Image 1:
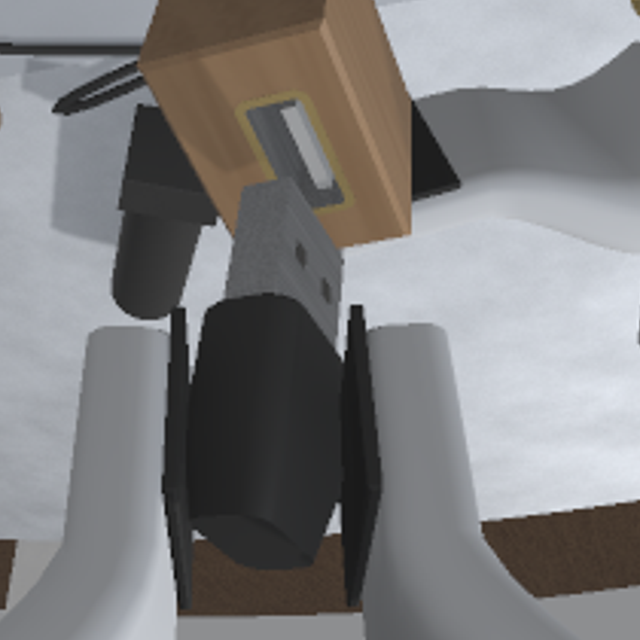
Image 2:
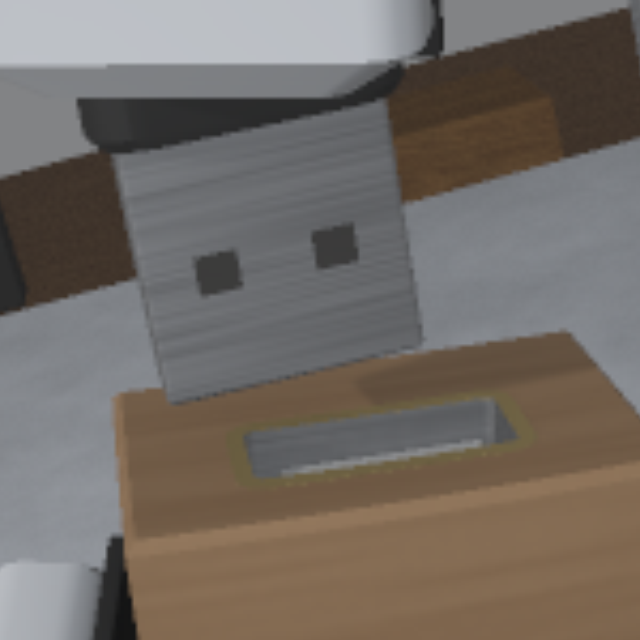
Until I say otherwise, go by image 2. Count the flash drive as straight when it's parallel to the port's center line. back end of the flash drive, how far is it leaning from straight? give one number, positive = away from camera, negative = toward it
+2°
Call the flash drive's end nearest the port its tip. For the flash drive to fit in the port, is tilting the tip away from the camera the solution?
Yes
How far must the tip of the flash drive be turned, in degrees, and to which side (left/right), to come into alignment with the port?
5 degrees, left
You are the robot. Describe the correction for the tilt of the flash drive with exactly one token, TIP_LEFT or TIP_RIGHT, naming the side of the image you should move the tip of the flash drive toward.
TIP_LEFT
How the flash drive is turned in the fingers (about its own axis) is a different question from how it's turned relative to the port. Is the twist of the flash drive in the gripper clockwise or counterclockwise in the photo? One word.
counterclockwise
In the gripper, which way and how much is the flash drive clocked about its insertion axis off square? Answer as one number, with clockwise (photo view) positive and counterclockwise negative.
-25°
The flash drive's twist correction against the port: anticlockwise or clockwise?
The twist correction is clockwise.
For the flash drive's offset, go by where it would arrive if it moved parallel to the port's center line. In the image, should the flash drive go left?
No
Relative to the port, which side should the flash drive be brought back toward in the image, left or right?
Right
